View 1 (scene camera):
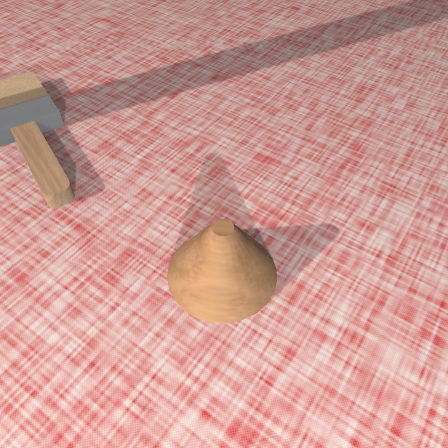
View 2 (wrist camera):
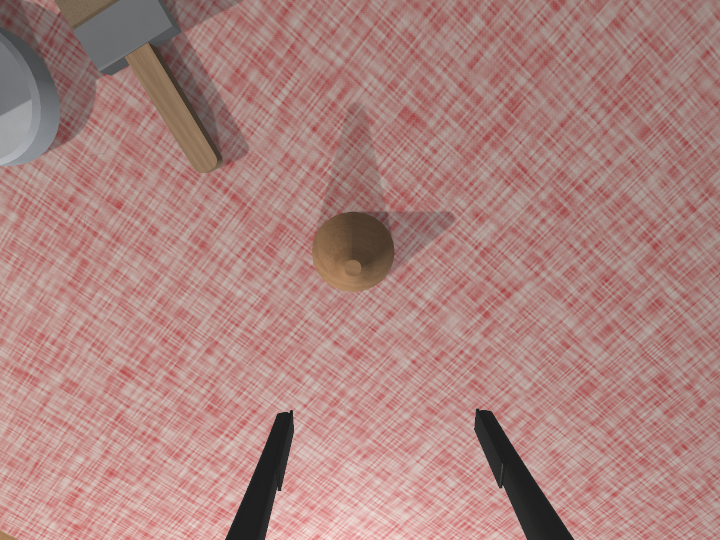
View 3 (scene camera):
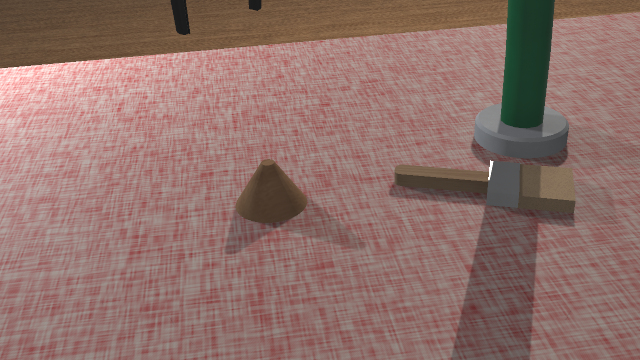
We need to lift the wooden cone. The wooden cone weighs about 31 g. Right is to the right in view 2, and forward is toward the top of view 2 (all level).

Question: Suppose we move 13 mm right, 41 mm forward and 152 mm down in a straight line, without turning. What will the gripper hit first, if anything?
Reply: The wooden cone
